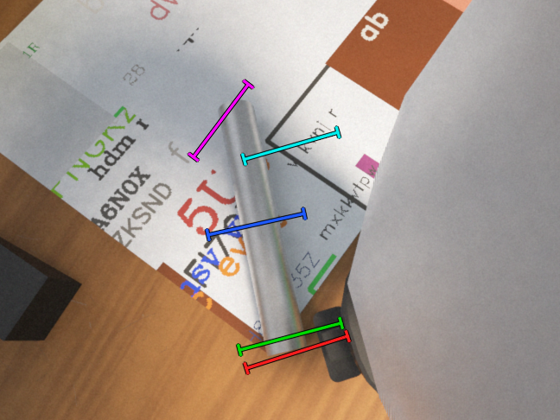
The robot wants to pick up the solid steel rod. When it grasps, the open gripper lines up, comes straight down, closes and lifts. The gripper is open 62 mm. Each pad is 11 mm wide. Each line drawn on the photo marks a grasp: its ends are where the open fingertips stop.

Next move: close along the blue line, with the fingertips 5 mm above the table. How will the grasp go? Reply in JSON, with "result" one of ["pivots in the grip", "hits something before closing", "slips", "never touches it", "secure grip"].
{"result": "secure grip"}
